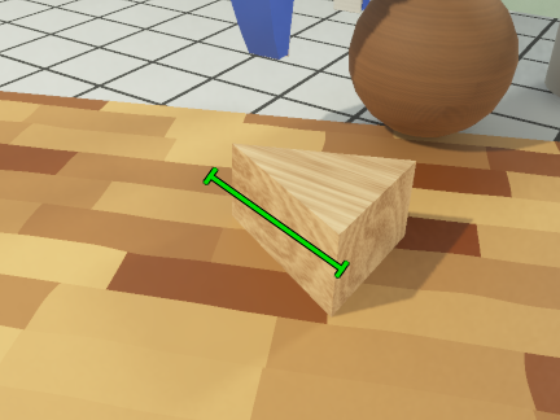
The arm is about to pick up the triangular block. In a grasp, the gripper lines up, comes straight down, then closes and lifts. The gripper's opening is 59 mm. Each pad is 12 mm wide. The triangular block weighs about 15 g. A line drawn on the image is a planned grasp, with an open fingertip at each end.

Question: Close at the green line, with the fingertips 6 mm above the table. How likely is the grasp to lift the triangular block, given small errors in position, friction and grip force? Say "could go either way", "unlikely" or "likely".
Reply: unlikely
